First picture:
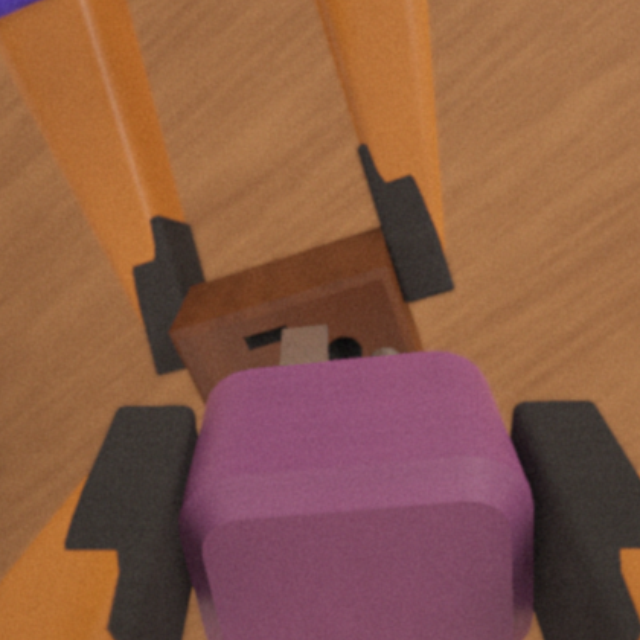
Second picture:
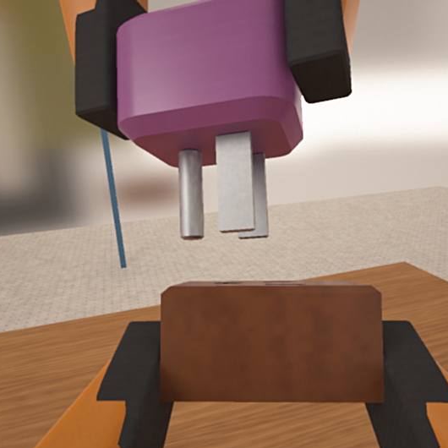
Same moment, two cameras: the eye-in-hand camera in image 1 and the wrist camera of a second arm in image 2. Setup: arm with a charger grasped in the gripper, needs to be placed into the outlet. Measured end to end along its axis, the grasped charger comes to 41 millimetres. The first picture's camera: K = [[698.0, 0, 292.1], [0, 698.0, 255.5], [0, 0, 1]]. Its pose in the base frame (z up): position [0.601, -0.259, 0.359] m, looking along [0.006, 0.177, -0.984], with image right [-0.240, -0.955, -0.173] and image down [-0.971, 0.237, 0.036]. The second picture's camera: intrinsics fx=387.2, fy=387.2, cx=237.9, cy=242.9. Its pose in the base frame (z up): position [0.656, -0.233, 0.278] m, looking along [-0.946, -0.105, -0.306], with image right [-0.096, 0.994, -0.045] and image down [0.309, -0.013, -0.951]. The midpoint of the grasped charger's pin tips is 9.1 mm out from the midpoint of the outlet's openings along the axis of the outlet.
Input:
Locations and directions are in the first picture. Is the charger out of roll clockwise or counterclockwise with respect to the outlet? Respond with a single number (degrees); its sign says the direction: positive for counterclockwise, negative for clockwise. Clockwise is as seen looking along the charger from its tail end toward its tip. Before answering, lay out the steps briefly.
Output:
Across its tip, its midline runs from (290, 369) to (400, 358)
Matched to the outlet, that would run from (293, 379) to (398, 347)
So it's rolled about 13° clockwise
So: -13
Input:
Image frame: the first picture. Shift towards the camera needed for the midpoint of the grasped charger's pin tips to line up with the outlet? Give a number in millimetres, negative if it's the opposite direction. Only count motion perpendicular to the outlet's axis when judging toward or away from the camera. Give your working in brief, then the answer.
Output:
The first picture: tip at (345, 363), outlet at (310, 361)
The second picture: tip at (220, 237), outlet at (257, 282)
Let g be the gap along the axis, d the offset away from the first picture's camera, and s the offset to the right in the first picture
s ≈ 5.4 mm
In the first picture it looks -0.2 mm out along the axis: 0.52 g + 0.85 d - 0.04 s = -0.2
In the second picture it looks 8.9 mm out along the axis: 1.0 g + 0.04 d + 0.02 s = 8.9
Solving: g = 9.0 mm, d = -5.5 mm
So: -5.5
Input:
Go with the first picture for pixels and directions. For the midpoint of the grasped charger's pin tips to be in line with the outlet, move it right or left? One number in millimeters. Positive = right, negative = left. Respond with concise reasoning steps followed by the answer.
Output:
Tip at (345, 363), outlet at (310, 361)
Gap along the axis ≈ 9.1 mm
Pushed straight in, it lands at (345, 334)
Its miss has a component of 33.2 px right
Scale that way ≈ 6.2 px/mm
Offset = 33.2 / 6.2 = 5.4 mm
So: -5.4
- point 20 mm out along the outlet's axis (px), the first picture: (303, 438)
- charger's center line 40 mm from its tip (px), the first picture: (361, 591)
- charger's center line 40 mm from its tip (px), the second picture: (213, 42)
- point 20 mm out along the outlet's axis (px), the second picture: (256, 184)
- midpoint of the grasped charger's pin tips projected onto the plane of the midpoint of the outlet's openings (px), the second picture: (220, 283)
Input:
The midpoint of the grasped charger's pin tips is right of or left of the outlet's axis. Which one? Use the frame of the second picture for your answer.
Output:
left
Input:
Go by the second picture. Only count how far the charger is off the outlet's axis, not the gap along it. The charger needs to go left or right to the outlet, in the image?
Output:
Right
